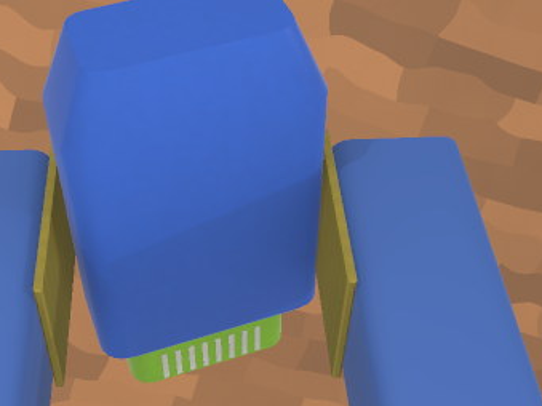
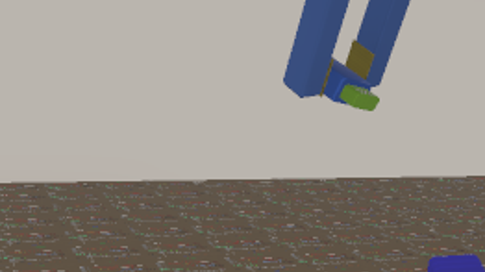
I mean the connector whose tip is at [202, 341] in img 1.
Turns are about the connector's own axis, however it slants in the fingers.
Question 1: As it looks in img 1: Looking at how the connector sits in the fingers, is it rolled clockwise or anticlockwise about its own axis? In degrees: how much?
17 degrees anticlockwise

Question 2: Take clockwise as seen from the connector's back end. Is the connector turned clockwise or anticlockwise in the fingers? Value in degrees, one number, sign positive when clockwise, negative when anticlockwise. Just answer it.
-17
